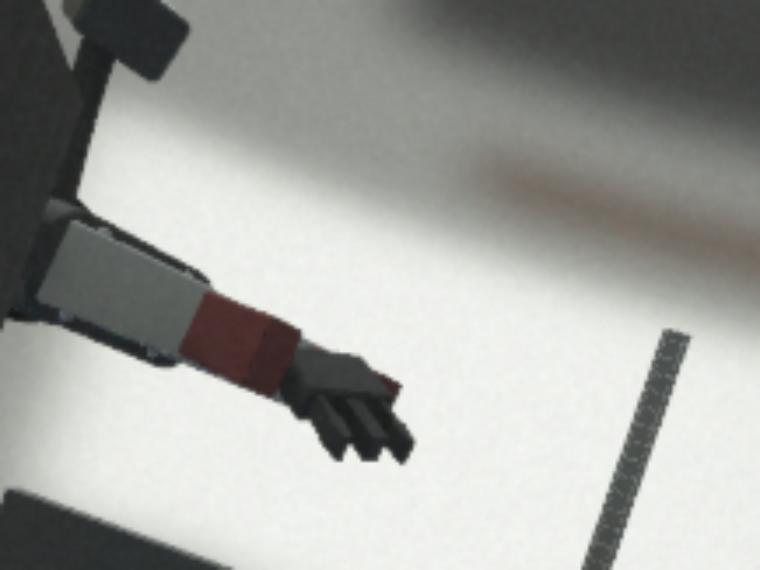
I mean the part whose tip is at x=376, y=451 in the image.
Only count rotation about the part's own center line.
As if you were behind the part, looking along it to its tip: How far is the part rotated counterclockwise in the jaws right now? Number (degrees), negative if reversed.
-18
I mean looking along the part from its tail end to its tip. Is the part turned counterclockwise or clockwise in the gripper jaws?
clockwise
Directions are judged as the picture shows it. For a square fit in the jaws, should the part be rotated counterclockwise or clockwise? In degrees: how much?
clockwise, 18 deg
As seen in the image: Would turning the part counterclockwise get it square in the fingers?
no
